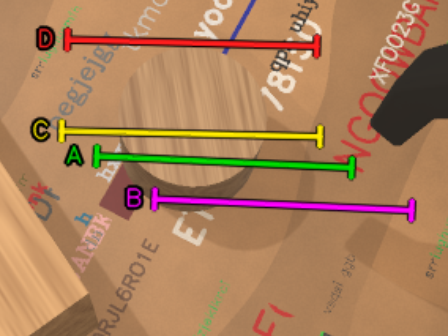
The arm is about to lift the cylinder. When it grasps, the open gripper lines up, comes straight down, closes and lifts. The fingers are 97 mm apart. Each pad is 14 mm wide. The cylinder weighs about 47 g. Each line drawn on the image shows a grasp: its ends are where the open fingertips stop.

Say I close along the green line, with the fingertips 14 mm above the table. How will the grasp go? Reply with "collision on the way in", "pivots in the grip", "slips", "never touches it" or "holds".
holds
